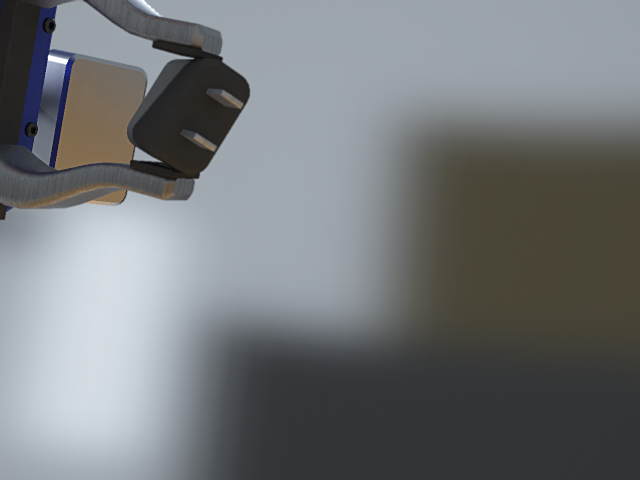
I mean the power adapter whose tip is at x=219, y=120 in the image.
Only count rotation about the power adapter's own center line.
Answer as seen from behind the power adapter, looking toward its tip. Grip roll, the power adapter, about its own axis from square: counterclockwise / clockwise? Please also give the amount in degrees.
21 degrees counterclockwise

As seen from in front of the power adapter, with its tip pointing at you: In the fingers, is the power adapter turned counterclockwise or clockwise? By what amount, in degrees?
21 degrees clockwise
